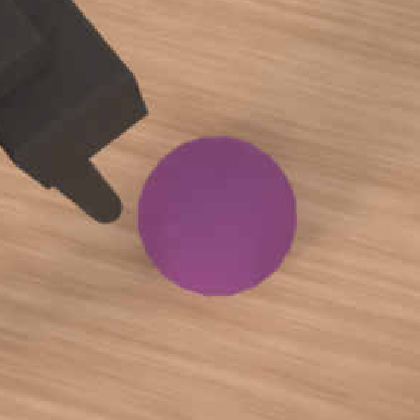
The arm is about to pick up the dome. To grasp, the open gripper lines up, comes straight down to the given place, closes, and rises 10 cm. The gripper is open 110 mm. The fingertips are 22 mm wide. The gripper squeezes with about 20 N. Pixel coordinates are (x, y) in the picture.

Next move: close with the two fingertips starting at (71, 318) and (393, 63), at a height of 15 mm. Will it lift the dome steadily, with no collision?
No
